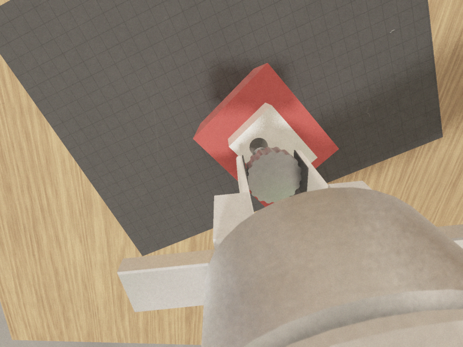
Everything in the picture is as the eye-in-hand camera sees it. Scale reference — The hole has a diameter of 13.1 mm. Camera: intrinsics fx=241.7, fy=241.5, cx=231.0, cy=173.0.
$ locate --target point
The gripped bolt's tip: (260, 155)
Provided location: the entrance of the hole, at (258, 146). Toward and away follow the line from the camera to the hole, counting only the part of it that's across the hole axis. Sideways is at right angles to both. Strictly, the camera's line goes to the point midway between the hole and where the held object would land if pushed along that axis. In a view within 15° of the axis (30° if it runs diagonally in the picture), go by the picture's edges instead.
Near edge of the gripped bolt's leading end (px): (256, 148)
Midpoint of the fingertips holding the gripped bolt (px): (268, 167)
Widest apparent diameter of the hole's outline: 19 px
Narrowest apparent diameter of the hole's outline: 18 px
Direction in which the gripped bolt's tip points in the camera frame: [-0.05, -0.35, 0.94]
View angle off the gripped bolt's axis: 19.1°
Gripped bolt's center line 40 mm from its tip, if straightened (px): (272, 177)
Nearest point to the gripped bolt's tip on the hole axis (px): (260, 150)
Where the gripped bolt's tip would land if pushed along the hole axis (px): (258, 151)
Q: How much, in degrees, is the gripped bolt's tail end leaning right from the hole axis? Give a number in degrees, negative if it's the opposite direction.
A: 0.6
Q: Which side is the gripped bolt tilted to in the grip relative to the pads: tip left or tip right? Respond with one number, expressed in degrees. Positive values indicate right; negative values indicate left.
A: -1.0
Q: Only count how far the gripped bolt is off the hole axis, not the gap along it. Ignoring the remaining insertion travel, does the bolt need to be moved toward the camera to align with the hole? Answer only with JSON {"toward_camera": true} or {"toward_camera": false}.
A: {"toward_camera": true}
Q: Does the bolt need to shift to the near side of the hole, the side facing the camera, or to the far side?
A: near
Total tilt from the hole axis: 0.6°
